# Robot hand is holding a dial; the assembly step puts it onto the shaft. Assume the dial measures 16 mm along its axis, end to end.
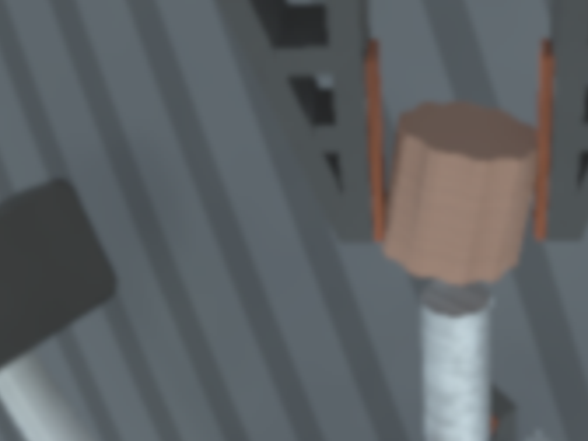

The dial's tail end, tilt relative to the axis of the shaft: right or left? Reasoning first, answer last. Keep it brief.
Leading end at (448, 247)
10 mm back along its center line: (462, 174)
If it were straight, that would be at (447, 176)
The difference has a component of 14.8 px right
At about 8.66 px/mm, that's 14.8 / 8.66 = 1.7 mm
Its tail end leans asin(1.7 / 10) = 10° that way, so its leading end points left
Answer: right
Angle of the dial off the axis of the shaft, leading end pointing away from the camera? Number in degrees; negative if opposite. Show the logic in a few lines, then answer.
If it were straight, the dial would be seen about 56° from end-on
It's seen about 61° from end-on
Its tail end leans 61 - 56 = 5° farther from the camera, so its leading end points closer to the camera
Answer: -5
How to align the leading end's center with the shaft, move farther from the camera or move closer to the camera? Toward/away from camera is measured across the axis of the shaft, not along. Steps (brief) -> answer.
Leading end at (448, 247), shaft at (455, 296)
Gap along the axis ≈ 8.3 mm
Pushed straight on, it lands at (449, 302)
Its miss has a component of 5.3 px closer to the camera
Scale that way ≈ 4.72 px/mm
Offset = 5.3 / 4.72 = 1.1 mm
Answer: farther
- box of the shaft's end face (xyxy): [421, 276, 490, 318]
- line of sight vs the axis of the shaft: 54°
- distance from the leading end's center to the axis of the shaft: 1.4 mm
